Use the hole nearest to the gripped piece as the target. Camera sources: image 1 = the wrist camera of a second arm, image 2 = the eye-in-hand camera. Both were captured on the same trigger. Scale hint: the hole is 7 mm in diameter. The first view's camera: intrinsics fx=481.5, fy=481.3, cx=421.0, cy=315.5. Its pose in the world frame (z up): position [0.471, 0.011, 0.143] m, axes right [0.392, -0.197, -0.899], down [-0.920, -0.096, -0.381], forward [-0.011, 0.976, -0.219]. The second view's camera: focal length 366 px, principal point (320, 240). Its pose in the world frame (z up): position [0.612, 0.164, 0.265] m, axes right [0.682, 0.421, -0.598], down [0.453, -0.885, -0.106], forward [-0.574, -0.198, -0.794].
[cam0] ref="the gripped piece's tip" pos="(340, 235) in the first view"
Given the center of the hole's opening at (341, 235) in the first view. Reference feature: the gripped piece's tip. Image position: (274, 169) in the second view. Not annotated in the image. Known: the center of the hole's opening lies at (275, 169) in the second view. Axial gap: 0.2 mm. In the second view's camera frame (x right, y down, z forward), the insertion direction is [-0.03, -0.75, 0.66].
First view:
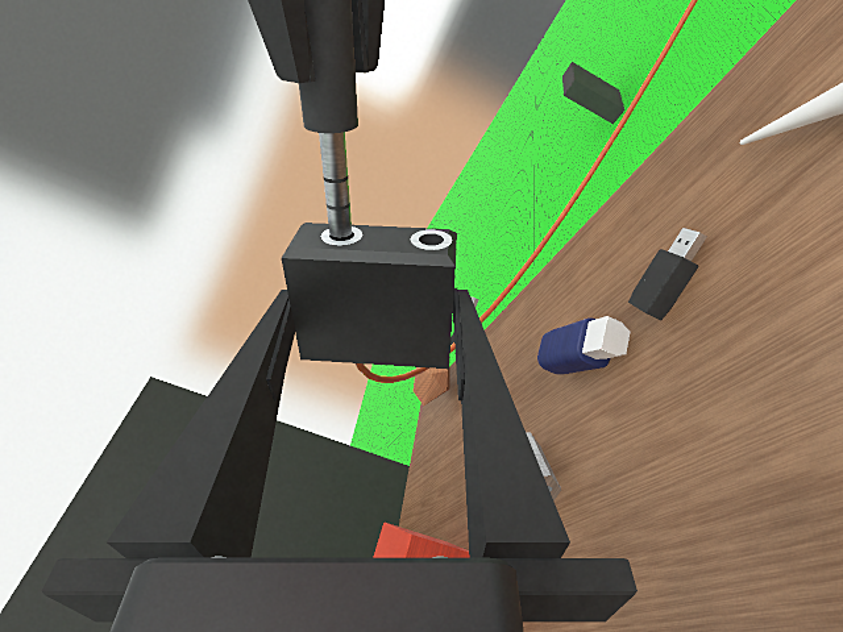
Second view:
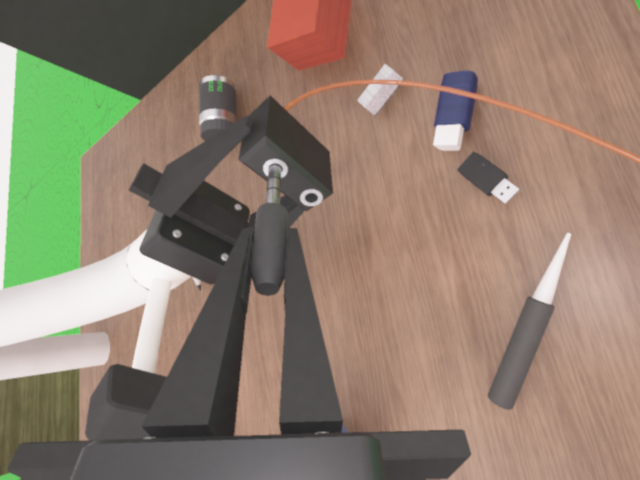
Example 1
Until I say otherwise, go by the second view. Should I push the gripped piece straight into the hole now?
Yes. It's lined up and straight, so slide it straight in.
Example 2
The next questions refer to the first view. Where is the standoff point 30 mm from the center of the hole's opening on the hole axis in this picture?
(330, 125)
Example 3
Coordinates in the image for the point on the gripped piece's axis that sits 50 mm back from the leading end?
(322, 30)
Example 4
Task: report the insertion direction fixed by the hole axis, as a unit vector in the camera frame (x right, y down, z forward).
[-0.01, 0.79, 0.61]
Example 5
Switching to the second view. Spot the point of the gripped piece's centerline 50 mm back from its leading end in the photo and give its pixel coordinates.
(269, 250)
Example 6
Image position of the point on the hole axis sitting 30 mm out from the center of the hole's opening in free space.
(272, 213)
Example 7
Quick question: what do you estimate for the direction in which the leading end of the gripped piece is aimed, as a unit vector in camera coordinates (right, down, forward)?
[-0.04, -0.76, 0.65]
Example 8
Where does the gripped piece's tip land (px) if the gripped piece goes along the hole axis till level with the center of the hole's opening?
(274, 169)
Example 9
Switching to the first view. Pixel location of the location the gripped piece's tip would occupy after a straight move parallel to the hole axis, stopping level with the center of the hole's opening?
(341, 235)
